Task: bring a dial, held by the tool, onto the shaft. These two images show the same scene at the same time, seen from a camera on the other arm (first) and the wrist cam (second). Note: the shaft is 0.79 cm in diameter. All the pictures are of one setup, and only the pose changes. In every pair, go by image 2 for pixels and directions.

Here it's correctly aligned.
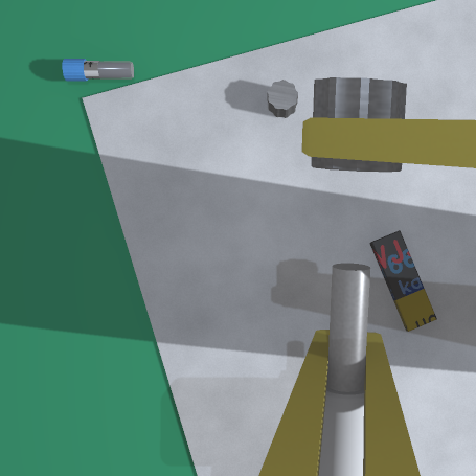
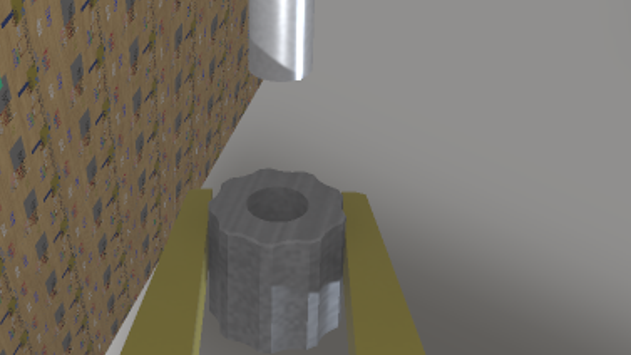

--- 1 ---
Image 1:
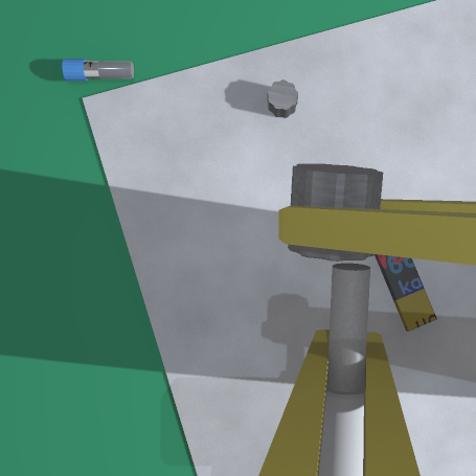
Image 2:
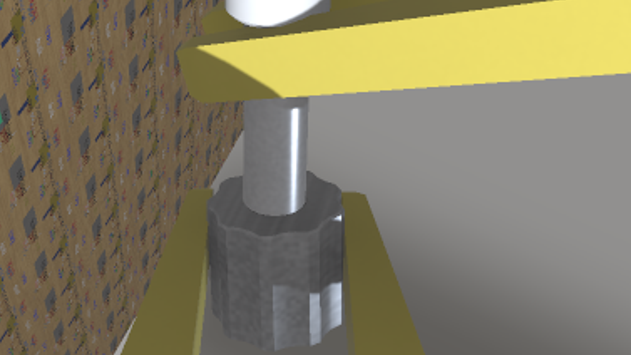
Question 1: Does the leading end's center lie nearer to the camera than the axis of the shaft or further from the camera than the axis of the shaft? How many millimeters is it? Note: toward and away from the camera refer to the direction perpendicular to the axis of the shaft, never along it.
4 mm further
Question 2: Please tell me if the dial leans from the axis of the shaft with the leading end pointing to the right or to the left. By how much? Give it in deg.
2.4 deg left

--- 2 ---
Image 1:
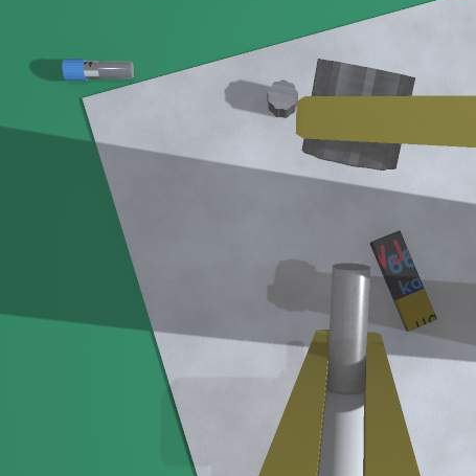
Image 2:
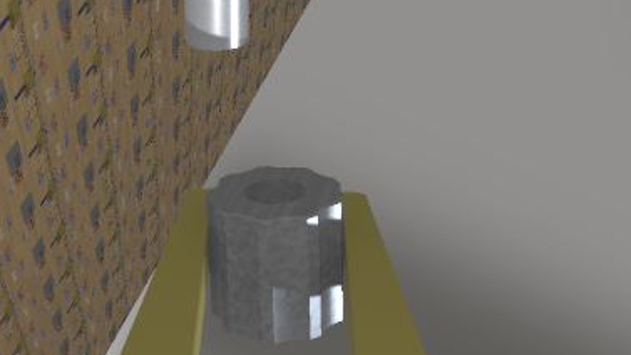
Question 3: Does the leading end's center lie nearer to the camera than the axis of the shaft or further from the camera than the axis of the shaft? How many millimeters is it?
0 mm
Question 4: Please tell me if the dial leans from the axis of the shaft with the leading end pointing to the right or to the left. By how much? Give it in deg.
2.6 deg left
